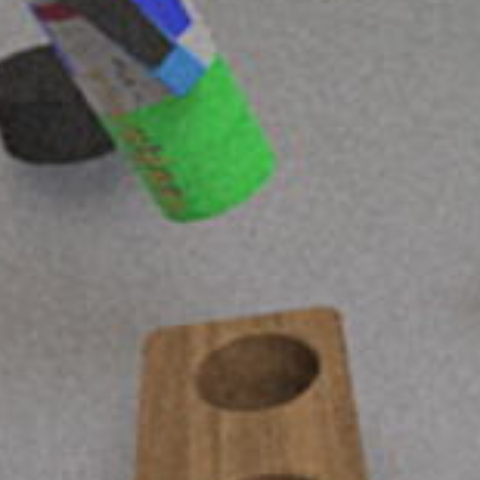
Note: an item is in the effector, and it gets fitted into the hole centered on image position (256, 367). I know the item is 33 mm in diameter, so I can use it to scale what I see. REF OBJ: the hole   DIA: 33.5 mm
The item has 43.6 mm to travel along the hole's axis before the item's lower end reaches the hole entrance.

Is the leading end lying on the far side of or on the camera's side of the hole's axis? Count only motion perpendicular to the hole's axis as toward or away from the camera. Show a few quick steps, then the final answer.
Leading end at [218, 183], hole at [256, 367]
Gap along the axis ≈ 43.6 mm
Pushed straight in, it lands at [246, 316]
Its miss has a component of 52.9 px away from the camera
Scale that way ≈ 2.18 px/mm
Offset = 52.9 / 2.18 = 24.3 mm
Final answer: Far side

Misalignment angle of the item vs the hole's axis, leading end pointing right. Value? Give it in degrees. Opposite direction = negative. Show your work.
Leading end at [218, 183]
20 mm back along its center line: [180, 118]
If it were straight, that would be at [203, 113]
The difference has a component of 23.9 px left
At about 4.13 px/mm, that's 23.9 / 4.13 = 5.8 mm
Its rear end leans asin(5.8 / 20) = 17° that way, so its leading end points right
Final answer: 17
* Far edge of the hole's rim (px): [249, 331]
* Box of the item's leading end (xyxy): [160, 145, 275, 223]
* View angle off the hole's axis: 51°
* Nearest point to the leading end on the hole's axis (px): [228, 231]
